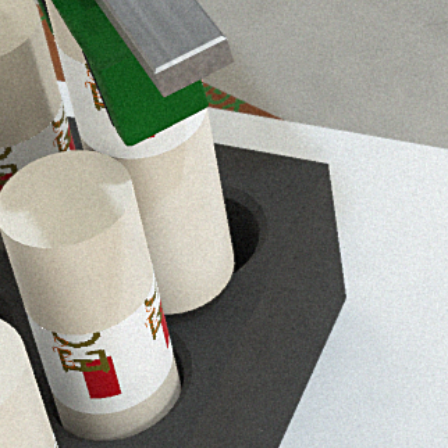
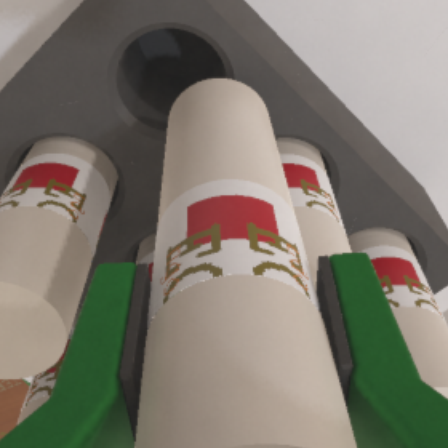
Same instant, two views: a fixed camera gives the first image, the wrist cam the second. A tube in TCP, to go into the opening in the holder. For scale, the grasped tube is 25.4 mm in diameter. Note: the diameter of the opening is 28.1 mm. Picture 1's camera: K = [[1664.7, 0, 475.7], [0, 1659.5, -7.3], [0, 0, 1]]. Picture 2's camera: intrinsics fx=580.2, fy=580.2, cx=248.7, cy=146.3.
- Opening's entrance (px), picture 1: (196, 233)
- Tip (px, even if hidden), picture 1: (176, 270)
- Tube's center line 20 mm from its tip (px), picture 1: (162, 208)
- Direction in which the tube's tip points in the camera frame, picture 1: [0.02, 0.76, 0.65]
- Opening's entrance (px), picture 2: (171, 85)
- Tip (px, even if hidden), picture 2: (219, 124)
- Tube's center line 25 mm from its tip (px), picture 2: (222, 173)
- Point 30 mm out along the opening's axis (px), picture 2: (160, 138)
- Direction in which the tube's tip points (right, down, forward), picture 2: [-0.08, -0.46, 0.88]
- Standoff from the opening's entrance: 4.2 mm
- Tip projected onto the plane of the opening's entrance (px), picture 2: (219, 117)
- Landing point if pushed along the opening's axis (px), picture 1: (179, 283)
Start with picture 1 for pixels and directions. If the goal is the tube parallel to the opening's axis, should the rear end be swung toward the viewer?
No
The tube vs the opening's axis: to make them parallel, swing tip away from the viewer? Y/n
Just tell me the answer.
No
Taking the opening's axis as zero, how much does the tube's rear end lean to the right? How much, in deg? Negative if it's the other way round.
0.4
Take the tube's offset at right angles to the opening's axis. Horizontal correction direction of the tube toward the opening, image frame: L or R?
R
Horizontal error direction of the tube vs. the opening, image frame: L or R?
L
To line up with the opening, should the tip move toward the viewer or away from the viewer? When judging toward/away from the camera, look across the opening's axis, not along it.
Away
